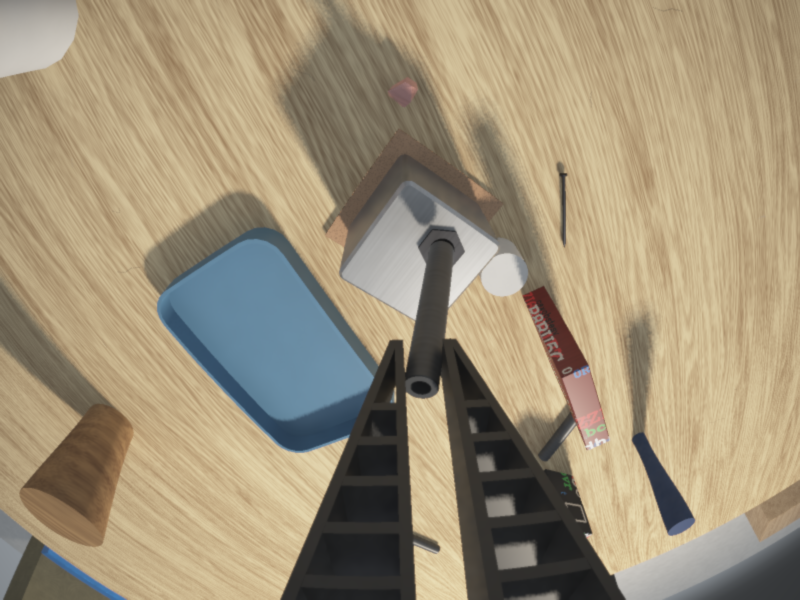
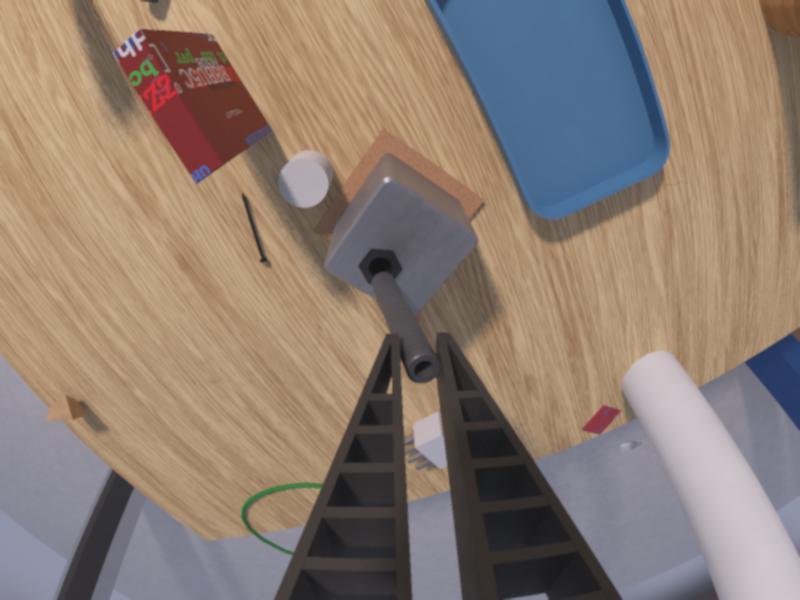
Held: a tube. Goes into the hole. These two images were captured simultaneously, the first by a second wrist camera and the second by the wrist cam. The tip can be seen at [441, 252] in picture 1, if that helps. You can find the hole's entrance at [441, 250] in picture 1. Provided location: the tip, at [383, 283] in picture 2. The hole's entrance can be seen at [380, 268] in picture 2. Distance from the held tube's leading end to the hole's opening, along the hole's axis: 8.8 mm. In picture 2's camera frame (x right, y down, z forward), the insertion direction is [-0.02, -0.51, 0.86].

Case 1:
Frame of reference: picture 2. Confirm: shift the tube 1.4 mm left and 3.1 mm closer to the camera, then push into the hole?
Not yet. Tilt the tube's tail end 10° left and 8° farther from the camera, pivoting on its tip. Then make that move, and slide it straight in.
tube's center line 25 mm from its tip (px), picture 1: [436, 288]
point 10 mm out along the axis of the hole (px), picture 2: [380, 278]
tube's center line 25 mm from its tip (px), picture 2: [393, 305]
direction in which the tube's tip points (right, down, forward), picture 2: [-0.19, -0.38, 0.90]
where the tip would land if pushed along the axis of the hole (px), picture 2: [383, 274]
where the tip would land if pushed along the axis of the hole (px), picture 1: [439, 243]
